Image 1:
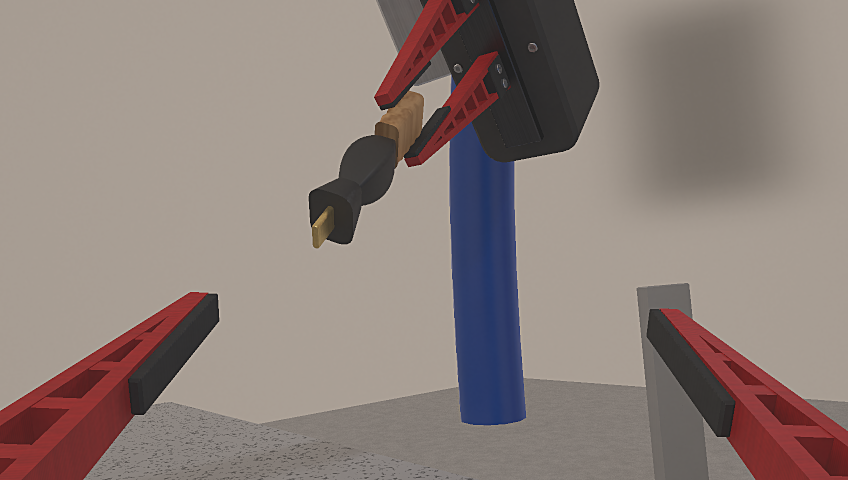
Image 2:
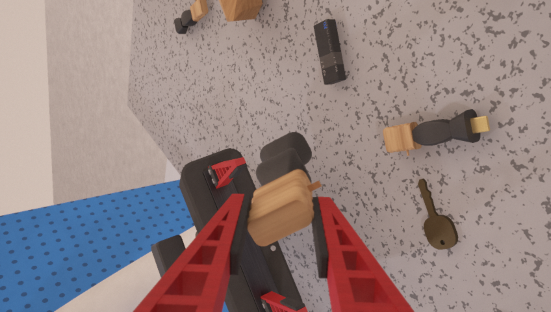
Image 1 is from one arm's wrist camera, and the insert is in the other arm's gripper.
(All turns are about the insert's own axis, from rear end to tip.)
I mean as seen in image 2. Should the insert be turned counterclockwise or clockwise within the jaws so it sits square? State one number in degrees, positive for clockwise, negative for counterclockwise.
30.4
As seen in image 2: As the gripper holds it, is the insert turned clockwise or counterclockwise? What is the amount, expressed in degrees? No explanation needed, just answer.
counterclockwise, 30.4°
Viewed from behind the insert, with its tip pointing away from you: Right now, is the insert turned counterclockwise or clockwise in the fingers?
counterclockwise
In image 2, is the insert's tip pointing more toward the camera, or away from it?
away
